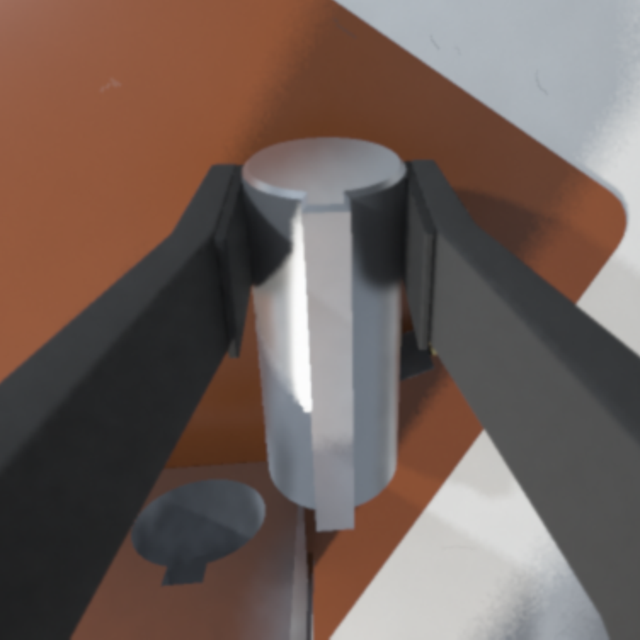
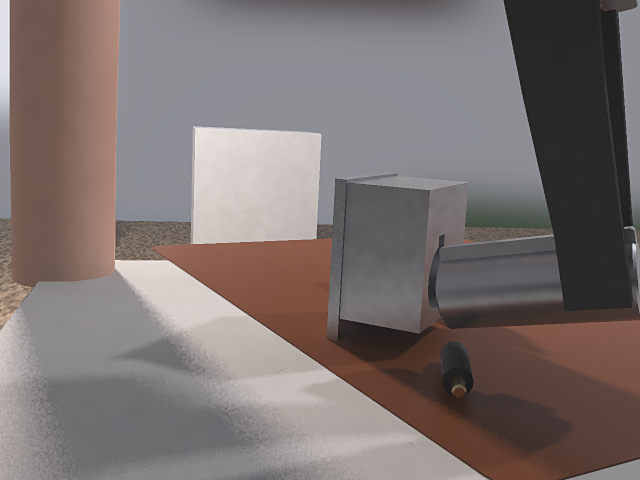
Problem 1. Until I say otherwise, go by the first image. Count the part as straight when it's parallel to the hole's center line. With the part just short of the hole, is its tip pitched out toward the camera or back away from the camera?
Back away from the camera

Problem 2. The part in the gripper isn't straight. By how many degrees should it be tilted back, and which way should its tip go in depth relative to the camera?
13°, tip toward the camera

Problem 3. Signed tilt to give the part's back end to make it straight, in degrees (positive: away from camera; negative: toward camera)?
+13°

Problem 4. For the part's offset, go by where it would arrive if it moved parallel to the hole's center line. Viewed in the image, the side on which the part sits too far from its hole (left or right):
Right

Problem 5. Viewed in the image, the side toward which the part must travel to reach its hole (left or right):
Left

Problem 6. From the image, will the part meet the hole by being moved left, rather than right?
Yes
